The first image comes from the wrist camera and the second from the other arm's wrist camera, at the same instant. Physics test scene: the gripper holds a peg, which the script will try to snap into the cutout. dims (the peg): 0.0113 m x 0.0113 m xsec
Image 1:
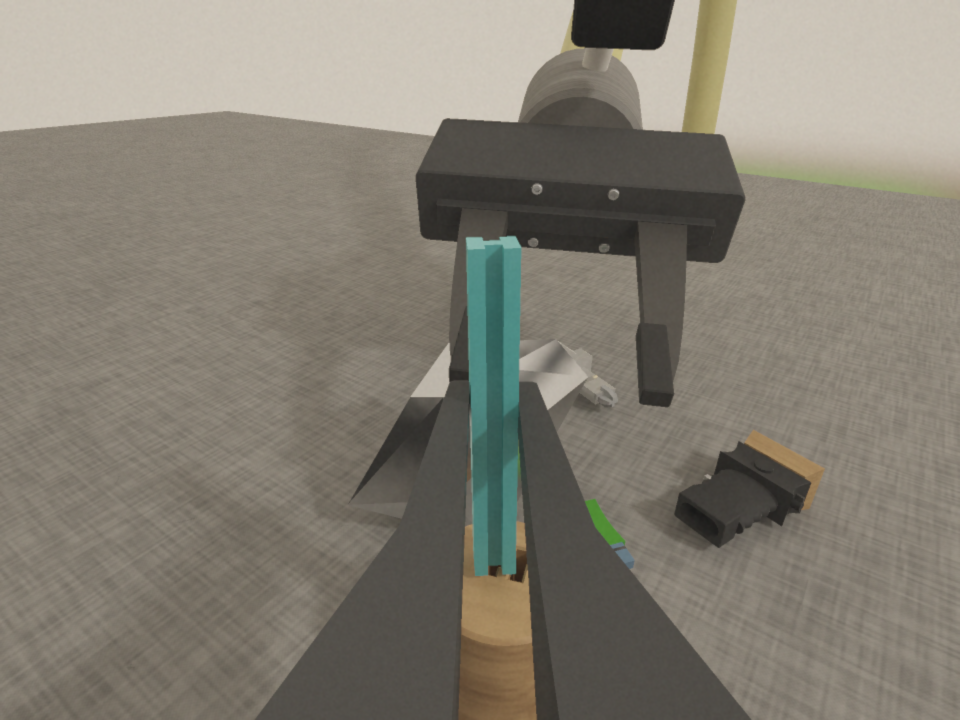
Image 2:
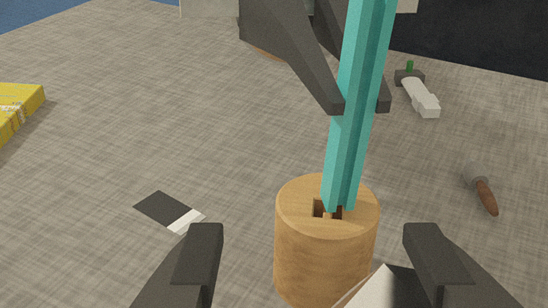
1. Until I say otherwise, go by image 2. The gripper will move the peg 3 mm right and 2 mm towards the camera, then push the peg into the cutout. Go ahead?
No. That move goes the wrong way. Swing the peg's rear end 3° left and 4° away from the camera, pivoting on its tip. Twist it 19° clockwise, as seen from its rear end. Move the peg 3 mm left and 2 mm towards the camera. Then slide it straight in.
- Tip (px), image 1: [493, 560]
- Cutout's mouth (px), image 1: [506, 560]
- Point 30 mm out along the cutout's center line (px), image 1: [510, 480]
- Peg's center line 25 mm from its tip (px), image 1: [493, 488]
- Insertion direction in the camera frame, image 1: [-0.01, 0.87, 0.49]
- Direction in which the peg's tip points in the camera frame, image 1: [0.01, 0.91, 0.42]
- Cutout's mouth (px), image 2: [328, 208]
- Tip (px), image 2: [336, 201]
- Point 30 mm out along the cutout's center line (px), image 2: [334, 147]
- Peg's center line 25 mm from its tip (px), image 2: [345, 154]
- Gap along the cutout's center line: 2 mm
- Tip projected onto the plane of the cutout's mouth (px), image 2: [336, 205]
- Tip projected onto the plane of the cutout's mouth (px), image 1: [493, 564]
